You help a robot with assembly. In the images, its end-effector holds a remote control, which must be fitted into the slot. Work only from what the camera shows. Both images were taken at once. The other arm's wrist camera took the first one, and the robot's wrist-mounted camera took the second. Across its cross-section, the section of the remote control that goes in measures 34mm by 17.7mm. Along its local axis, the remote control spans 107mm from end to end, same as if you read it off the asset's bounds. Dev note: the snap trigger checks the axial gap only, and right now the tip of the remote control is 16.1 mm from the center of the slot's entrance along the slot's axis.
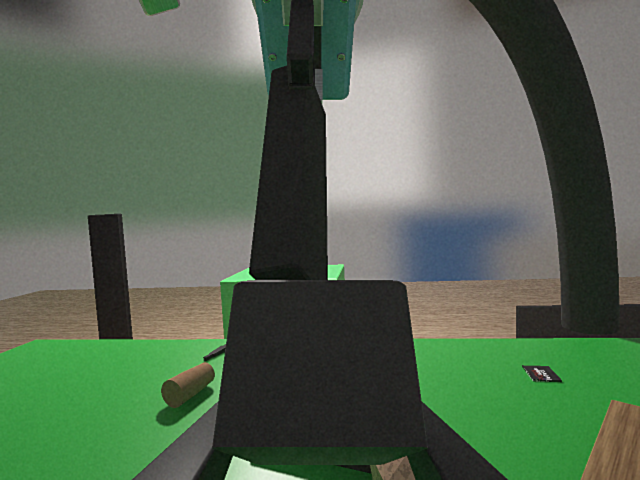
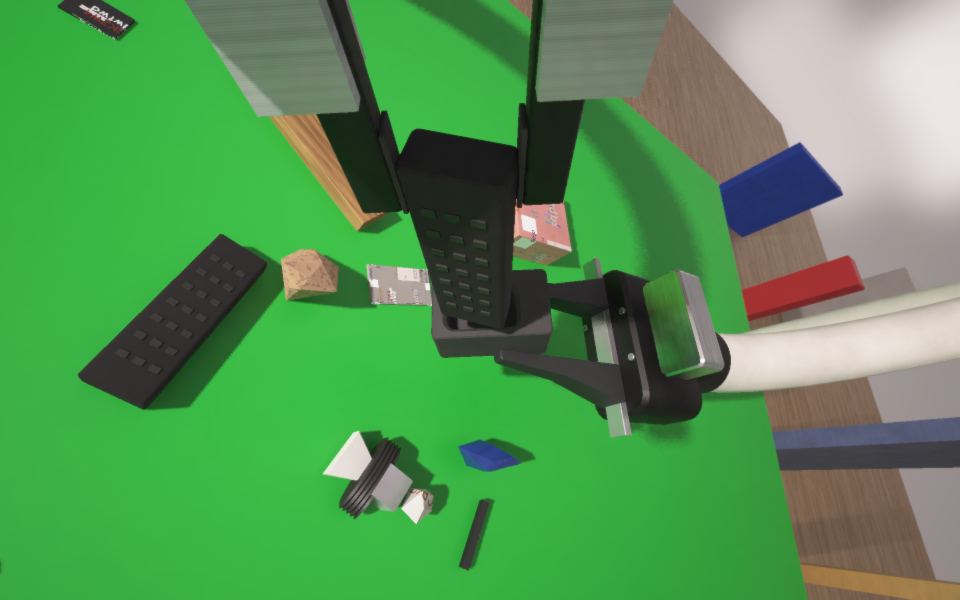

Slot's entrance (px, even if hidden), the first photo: (310, 334)
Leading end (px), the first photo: (291, 291)
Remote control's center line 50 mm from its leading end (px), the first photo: (296, 181)
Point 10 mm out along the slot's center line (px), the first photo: (310, 305)
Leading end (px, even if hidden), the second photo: (475, 307)
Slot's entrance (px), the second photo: (481, 307)
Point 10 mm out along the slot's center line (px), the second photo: (480, 300)
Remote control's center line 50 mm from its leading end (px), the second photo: (469, 257)
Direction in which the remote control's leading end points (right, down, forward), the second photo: [0.04, 0.44, 0.90]
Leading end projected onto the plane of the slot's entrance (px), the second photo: (477, 319)
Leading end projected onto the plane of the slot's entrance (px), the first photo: (289, 337)
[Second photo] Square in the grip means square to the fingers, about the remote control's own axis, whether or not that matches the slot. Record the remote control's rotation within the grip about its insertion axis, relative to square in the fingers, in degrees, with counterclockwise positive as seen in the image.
-18°
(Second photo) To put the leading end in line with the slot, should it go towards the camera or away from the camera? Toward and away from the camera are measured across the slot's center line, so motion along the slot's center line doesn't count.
Away
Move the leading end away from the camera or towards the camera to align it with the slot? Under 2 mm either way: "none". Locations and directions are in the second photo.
Away
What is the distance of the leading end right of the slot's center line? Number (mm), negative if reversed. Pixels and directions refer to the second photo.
-3.0
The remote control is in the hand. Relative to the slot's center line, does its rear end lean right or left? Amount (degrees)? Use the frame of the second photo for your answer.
0°
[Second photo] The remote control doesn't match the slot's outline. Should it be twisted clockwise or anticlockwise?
anticlockwise
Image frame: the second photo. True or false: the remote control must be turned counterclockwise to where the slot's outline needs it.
True
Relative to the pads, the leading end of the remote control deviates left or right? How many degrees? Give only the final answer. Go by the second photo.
0°
